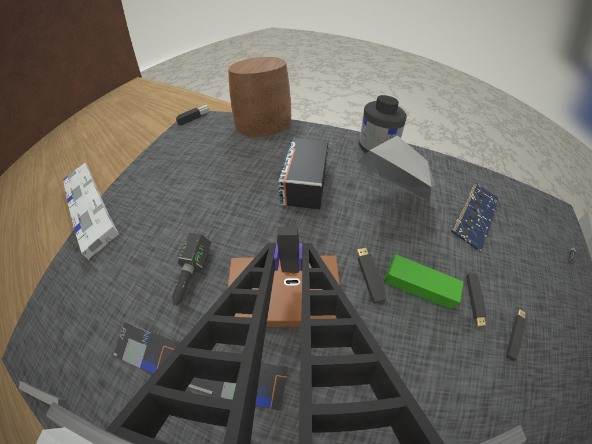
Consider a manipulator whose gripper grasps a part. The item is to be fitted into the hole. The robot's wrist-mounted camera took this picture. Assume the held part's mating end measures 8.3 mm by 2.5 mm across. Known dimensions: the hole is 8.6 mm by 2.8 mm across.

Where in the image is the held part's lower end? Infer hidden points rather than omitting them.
(291, 274)
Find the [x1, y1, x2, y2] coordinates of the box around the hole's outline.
[285, 279, 298, 283]
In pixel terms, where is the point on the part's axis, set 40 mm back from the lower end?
(287, 237)
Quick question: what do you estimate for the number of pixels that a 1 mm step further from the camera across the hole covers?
1.3
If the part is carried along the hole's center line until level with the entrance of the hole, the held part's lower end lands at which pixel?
(292, 284)
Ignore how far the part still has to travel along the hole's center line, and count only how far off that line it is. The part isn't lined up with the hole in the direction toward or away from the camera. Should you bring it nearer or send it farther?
Farther
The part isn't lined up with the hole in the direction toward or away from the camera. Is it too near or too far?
Too near
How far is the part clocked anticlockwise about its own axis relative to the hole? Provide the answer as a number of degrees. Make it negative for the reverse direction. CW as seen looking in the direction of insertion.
-2
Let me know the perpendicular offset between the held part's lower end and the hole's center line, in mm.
2.3 mm
